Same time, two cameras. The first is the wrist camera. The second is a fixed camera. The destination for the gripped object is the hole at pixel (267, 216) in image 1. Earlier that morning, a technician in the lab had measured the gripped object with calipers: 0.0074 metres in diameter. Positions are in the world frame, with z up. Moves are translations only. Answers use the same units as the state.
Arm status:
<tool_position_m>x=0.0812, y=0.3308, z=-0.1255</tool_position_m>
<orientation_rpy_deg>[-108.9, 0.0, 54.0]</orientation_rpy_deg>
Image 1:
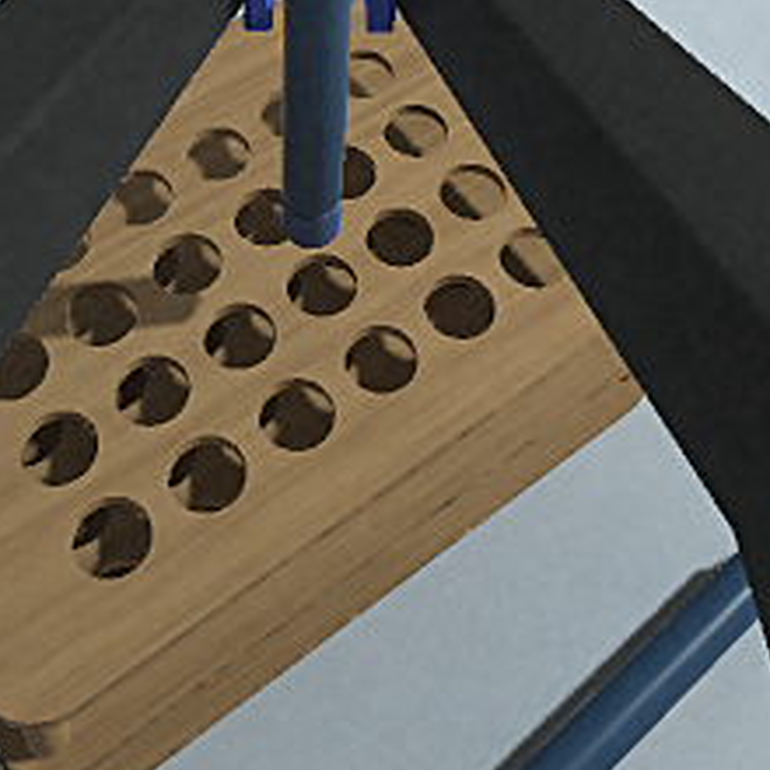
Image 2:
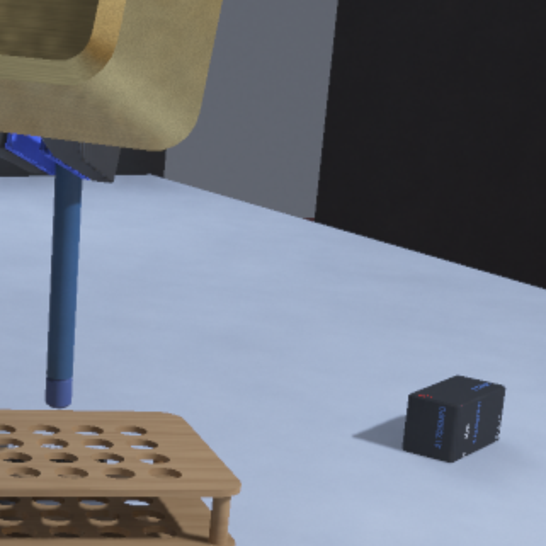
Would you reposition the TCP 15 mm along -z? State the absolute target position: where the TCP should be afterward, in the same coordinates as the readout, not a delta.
x=0.0812, y=0.3308, z=-0.1405
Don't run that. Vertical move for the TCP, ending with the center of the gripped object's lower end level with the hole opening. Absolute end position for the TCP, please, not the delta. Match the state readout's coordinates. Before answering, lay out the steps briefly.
Now at x=0.0812, y=0.3308, z=-0.1255
Move by x=0.0000, y=0.0000, z=-0.0152
x: 0.0812 + 0.0000 = 0.0812
y: 0.3308 + 0.0000 = 0.3308
z: -0.1255 - 0.0152 = -0.1407
Final answer: x=0.0812, y=0.3308, z=-0.1407
